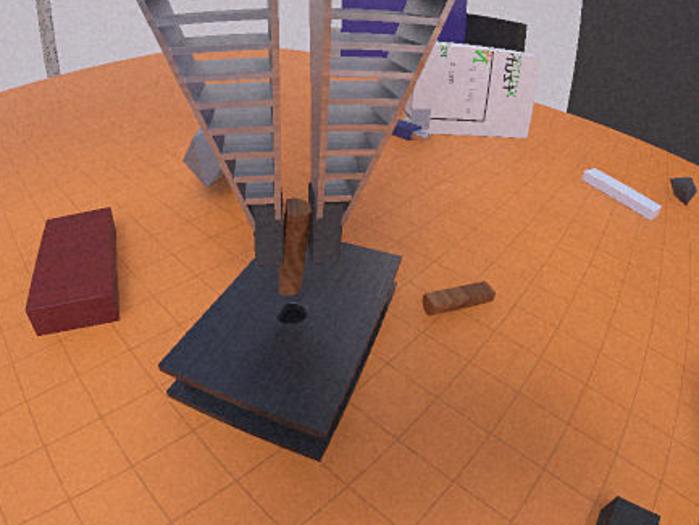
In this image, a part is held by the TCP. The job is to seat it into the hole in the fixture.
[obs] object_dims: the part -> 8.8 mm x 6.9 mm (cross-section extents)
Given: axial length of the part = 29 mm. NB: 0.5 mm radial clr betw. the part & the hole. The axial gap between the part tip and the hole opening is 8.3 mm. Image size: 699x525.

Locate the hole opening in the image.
(290, 312)
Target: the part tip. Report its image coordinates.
(286, 285)
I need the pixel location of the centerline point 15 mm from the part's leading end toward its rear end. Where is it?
(291, 247)
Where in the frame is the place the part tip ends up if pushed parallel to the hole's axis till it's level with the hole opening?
(286, 306)
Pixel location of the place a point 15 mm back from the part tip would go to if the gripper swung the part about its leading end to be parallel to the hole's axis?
(286, 245)
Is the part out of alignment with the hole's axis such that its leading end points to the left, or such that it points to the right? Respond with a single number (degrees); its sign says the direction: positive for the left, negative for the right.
5
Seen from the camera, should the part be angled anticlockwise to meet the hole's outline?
No
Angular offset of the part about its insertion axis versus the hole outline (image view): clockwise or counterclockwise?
counterclockwise
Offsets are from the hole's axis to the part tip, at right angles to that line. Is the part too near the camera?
No
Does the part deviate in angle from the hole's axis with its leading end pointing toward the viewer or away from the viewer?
away
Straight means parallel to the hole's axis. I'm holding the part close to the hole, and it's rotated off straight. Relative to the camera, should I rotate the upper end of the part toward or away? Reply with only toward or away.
away
